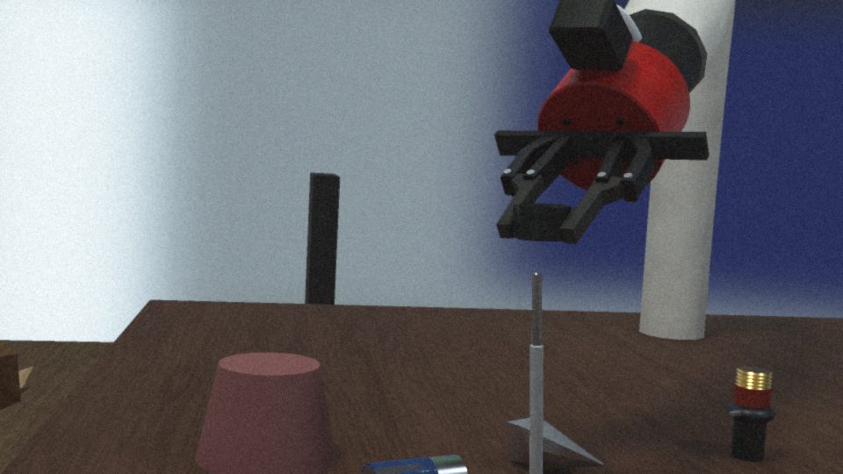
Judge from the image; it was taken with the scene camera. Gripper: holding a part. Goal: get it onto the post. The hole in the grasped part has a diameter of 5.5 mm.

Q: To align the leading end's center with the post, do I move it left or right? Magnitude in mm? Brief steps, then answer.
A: Leading end at [541, 238], post at [537, 272]
Gap along the axis ≈ 17.3 mm
Pushed straight on, it lands at [541, 269]
Its miss has a component of 4.2 px right
Scale that way ≈ 1.88 px/mm
Offset = 4.2 / 1.88 = 2.2 mm
Answer: Left, 2.2 mm
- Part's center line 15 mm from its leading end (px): [542, 210]
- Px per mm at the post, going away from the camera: 0.3
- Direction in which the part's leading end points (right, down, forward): [-0.01, 0.99, 0.12]
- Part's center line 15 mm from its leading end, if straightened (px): [541, 210]
